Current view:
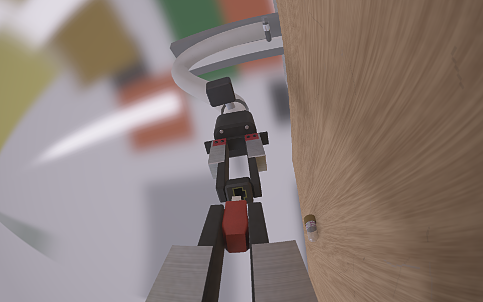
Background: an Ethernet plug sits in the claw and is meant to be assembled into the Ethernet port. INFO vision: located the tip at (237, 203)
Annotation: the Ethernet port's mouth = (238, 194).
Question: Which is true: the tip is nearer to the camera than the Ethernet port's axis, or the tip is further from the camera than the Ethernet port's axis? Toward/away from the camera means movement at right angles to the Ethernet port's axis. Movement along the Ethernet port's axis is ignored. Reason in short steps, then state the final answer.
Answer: Tip at (237, 203), Ethernet port at (238, 194)
Gap along the axis ≈ 27.9 mm
Pushed straight in, it lands at (237, 188)
Its miss has a component of 5.6 px nearer to the camera
Scale that way ≈ 1.02 px/mm
Offset = 5.6 / 1.02 = 5.5 mm
Answer: nearer

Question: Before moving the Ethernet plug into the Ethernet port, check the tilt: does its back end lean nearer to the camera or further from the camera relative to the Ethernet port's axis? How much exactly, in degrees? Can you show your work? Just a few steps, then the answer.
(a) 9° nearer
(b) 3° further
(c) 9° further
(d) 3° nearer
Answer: If it were straight, the Ethernet plug would be seen about 27° from end-on
It's seen about 24° from end-on
Its back end leans 27 - 24 = 3° nearer to the camera, so its tip points further from the camera
Answer: d

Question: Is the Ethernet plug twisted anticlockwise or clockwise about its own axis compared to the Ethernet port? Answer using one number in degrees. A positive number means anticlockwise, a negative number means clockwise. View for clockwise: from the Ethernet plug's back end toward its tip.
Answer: -5

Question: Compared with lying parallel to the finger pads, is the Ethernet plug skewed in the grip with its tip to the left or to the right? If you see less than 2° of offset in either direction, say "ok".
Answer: ok

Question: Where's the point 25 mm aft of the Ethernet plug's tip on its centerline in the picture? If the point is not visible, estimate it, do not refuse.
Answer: (236, 219)

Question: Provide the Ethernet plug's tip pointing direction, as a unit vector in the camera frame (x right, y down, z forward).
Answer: [-0.01, -0.15, 0.99]

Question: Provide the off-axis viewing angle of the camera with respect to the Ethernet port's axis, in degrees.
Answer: 25

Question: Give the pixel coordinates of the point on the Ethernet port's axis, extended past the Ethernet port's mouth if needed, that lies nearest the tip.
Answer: (238, 209)

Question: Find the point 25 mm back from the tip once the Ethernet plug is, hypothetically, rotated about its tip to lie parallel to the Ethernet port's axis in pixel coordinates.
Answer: (236, 220)
